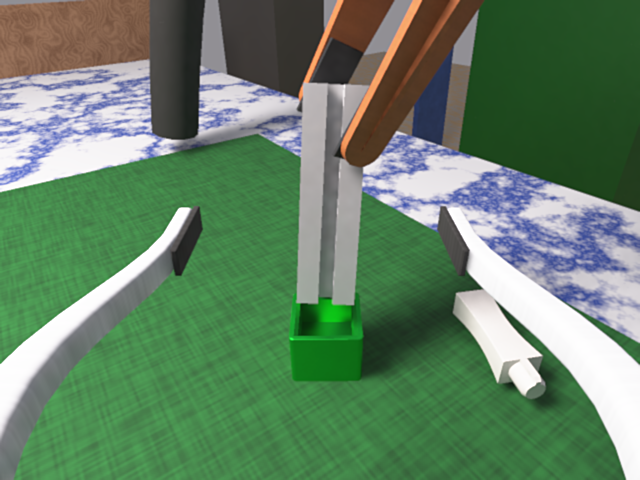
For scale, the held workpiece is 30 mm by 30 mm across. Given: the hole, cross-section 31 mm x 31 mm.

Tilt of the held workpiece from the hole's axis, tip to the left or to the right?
Left

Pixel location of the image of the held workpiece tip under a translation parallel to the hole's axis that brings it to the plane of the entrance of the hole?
(325, 313)

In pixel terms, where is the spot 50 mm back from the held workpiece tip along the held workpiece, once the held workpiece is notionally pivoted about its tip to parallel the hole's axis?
(323, 212)

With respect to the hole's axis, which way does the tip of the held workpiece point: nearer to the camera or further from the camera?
Nearer

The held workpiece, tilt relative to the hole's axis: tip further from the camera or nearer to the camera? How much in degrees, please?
Nearer, 14°

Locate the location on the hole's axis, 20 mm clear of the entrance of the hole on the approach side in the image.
(325, 286)

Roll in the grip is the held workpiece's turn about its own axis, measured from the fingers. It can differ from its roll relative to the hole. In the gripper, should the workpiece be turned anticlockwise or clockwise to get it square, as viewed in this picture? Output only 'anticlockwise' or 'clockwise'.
anticlockwise

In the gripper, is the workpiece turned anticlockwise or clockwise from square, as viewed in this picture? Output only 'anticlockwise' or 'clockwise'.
clockwise

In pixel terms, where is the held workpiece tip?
(325, 291)

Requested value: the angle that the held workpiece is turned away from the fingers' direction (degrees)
28°

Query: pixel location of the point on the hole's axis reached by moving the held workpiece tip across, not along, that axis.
(325, 292)

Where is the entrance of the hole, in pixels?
(326, 314)

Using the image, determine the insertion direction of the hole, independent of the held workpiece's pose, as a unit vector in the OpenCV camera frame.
[0.02, 0.86, 0.51]

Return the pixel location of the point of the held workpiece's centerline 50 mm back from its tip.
(329, 204)
